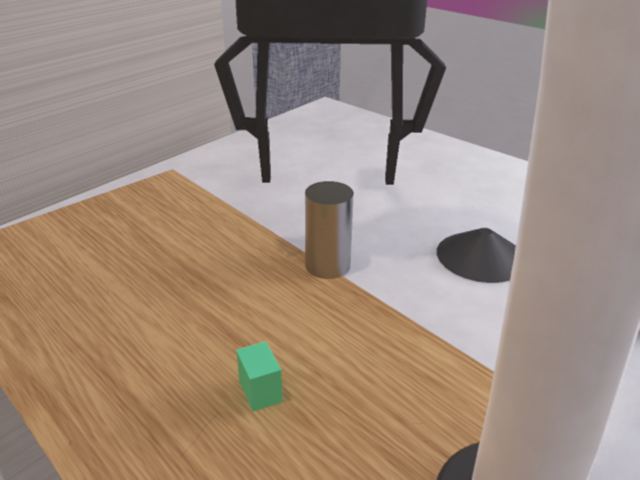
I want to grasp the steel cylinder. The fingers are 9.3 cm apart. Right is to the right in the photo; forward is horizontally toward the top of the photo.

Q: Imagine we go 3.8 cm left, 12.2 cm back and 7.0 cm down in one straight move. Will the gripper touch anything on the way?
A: No.
